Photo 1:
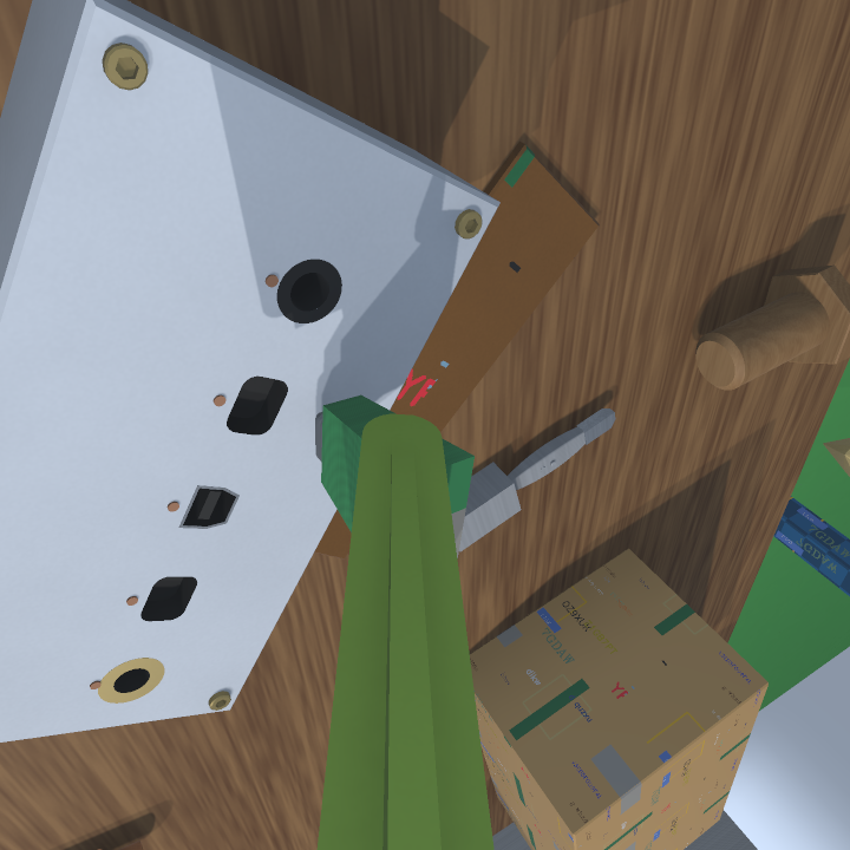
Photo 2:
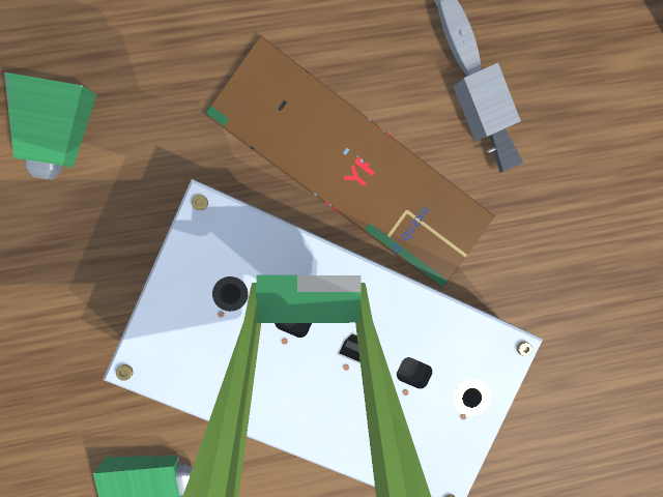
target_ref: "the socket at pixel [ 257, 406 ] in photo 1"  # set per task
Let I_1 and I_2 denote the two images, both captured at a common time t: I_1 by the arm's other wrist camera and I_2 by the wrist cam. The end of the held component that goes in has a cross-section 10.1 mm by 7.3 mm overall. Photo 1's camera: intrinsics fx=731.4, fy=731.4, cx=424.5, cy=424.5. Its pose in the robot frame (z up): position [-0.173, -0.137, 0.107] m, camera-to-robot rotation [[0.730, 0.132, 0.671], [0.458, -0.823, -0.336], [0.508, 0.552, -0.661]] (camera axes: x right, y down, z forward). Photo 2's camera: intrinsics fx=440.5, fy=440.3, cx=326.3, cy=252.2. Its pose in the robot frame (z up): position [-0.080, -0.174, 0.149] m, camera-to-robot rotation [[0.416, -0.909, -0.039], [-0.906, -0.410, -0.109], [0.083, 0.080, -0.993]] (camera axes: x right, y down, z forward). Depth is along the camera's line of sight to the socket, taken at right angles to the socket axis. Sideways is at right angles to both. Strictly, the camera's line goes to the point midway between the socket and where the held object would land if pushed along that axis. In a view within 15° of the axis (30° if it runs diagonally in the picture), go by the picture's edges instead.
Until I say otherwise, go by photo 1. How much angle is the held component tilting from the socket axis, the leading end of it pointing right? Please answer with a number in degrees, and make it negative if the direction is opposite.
-5.1

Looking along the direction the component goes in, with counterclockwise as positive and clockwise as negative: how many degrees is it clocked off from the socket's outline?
24.1°

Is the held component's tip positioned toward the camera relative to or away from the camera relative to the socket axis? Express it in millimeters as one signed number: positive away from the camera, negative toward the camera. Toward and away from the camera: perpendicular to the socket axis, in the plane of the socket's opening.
10

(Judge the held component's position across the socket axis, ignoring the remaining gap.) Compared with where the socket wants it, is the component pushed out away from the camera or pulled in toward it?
Pushed out

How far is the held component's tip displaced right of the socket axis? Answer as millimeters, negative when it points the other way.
8

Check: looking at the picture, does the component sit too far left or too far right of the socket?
Too far right

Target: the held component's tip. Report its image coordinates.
[325, 423]

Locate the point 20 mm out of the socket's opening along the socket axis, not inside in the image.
[304, 476]

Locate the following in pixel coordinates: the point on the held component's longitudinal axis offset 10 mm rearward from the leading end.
[353, 452]

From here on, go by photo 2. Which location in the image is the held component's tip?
[308, 287]

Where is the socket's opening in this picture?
[293, 321]

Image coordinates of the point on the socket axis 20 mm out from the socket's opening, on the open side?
[294, 338]

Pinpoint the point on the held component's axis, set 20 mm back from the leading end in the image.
[308, 293]

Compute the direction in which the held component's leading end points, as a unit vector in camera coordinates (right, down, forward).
[-0.04, 0.00, 1.00]

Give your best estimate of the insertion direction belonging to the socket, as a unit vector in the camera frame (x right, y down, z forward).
[-0.08, -0.08, 0.99]

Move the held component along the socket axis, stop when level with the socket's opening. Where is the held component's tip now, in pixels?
[308, 286]

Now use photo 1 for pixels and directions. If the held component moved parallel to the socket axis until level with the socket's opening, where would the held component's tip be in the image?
[318, 414]
